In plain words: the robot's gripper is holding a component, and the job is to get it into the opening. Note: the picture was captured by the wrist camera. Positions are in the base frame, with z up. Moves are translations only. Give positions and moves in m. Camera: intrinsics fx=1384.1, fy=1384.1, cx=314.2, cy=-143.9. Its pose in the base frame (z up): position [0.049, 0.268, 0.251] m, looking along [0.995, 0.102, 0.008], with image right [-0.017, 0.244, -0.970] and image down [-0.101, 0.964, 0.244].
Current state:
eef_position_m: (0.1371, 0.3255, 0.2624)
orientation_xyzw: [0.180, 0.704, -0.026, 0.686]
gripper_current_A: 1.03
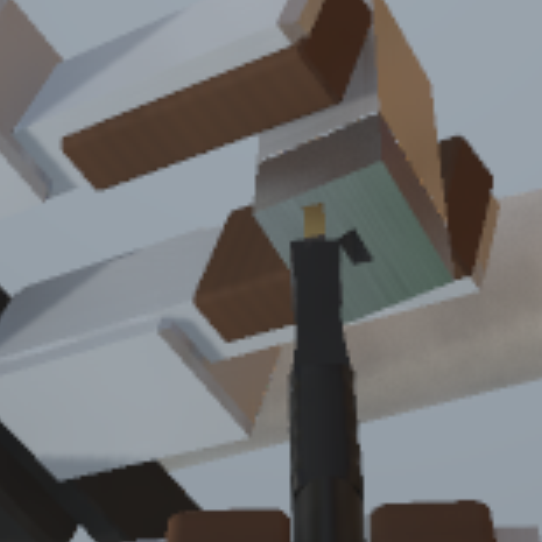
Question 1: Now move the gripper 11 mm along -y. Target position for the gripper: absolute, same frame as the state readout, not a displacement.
(0.1371, 0.3145, 0.2624)

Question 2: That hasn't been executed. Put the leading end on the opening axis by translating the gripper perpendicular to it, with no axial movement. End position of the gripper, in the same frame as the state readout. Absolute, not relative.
(0.1396, 0.3343, 0.2605)
